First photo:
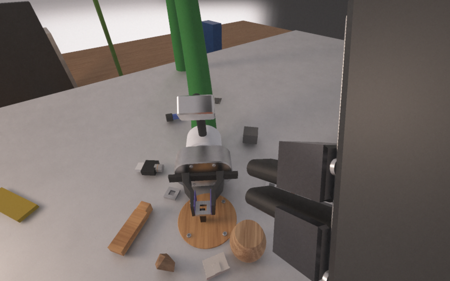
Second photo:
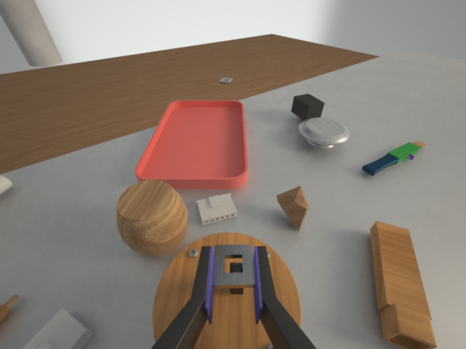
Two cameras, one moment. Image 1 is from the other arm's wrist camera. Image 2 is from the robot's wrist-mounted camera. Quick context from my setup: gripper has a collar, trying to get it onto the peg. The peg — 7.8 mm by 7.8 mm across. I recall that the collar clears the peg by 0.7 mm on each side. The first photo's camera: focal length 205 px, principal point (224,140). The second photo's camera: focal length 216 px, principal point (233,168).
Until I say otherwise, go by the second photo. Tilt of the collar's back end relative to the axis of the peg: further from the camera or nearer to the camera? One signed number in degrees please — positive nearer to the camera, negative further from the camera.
1
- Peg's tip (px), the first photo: (202,210)
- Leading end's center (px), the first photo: (203,209)
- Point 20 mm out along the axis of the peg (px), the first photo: (200,201)
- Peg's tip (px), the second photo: (237,268)
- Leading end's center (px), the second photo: (233,267)
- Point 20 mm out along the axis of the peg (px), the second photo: (237,248)
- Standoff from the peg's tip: 1.6 mm
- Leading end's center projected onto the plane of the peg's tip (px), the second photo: (233,268)
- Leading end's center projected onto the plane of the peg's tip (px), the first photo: (203,209)
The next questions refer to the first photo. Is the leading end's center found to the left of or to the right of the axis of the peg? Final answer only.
Right
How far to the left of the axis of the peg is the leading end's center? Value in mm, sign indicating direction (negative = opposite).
-1.7
